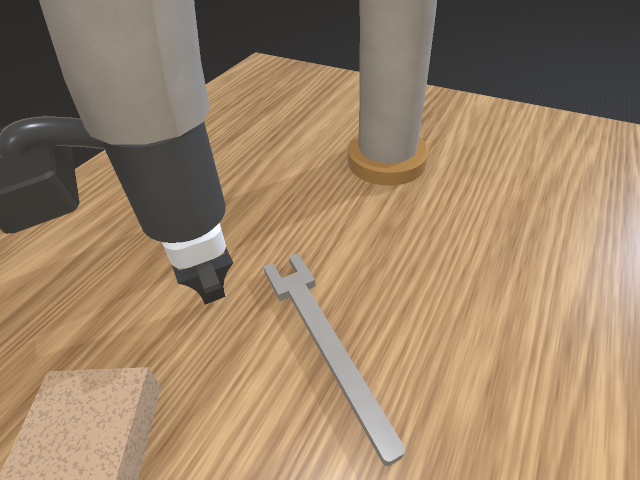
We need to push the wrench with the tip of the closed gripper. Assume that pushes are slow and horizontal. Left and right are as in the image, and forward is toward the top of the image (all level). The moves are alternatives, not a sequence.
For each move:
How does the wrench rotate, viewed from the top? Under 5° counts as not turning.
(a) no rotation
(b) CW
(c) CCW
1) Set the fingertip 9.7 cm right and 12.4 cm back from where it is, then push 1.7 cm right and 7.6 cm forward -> c
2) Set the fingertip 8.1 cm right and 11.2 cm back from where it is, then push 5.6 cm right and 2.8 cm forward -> c
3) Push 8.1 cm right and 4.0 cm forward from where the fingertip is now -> b
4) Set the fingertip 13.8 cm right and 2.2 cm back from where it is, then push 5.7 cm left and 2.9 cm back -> b
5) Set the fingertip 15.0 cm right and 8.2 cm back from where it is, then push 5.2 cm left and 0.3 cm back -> b
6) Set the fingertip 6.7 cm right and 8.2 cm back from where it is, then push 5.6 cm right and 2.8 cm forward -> c
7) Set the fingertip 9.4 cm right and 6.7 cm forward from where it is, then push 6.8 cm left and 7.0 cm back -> c
